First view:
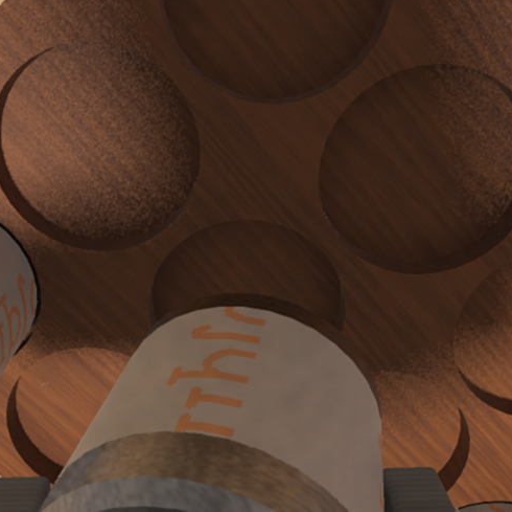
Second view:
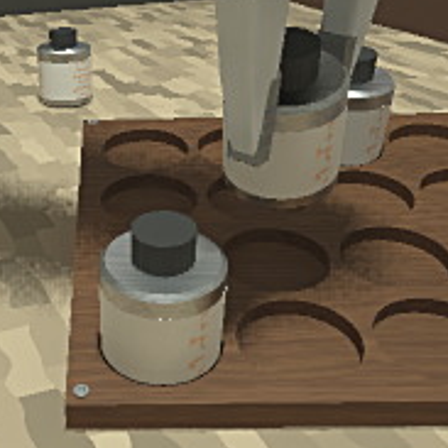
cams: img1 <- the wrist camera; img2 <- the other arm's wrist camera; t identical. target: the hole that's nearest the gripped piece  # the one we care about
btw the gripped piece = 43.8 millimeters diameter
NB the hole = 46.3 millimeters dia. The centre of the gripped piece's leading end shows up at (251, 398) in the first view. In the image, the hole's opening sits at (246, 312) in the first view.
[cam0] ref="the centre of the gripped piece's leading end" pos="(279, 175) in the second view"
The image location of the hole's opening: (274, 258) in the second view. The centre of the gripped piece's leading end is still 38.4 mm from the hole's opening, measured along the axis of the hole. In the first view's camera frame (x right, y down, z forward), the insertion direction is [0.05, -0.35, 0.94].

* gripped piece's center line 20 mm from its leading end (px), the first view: (229, 481)
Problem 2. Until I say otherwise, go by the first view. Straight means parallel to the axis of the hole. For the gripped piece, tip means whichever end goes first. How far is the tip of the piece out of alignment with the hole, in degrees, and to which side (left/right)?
10.4 degrees, right
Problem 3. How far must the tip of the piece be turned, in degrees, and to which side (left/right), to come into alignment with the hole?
10.4 degrees, left
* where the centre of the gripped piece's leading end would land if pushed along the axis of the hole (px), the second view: (268, 255)
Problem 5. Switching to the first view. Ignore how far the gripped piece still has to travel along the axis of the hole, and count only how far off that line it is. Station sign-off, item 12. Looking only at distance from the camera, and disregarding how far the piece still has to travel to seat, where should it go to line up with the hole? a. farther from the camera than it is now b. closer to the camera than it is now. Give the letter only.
a
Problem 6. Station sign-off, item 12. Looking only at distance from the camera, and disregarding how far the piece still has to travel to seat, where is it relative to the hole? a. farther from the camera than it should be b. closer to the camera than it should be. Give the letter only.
b
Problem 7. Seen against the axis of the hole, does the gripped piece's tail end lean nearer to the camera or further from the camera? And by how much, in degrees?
further, 1.4 degrees
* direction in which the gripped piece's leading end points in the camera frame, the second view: [0.12, 0.68, 0.72]
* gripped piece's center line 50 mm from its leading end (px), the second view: (286, 62)
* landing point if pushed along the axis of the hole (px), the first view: (248, 300)
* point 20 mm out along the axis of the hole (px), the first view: (246, 358)
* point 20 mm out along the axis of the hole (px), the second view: (280, 218)
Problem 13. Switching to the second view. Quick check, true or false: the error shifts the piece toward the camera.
False
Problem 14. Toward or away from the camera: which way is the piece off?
Away from the camera
